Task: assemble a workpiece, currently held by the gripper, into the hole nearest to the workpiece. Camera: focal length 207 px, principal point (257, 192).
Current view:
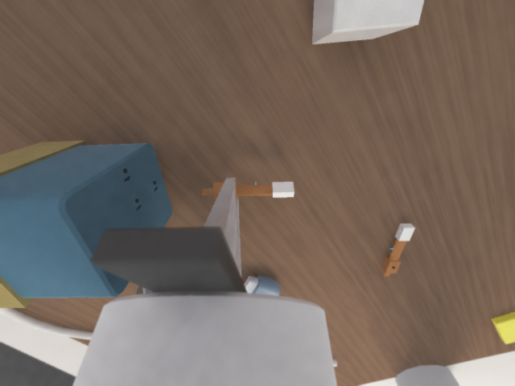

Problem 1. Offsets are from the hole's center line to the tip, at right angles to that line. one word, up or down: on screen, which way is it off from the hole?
down
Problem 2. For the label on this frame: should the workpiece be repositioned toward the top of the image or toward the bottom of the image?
Top
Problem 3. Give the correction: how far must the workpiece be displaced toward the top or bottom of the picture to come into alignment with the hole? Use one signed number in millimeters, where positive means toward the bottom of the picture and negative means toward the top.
-2.1 mm
